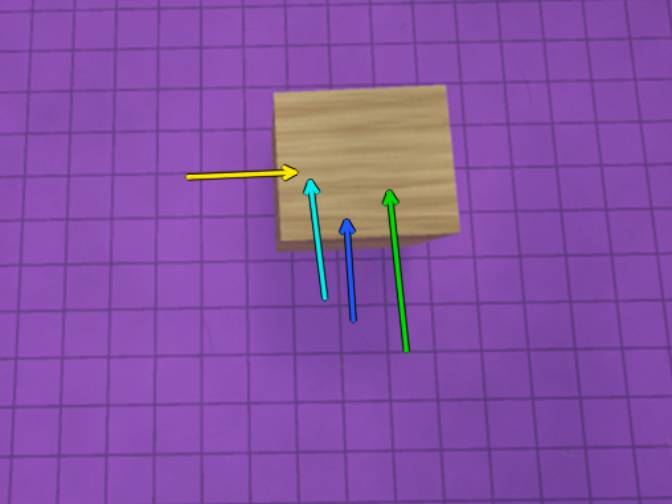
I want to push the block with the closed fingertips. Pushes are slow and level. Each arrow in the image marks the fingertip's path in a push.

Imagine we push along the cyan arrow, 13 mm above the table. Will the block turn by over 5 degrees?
Yes
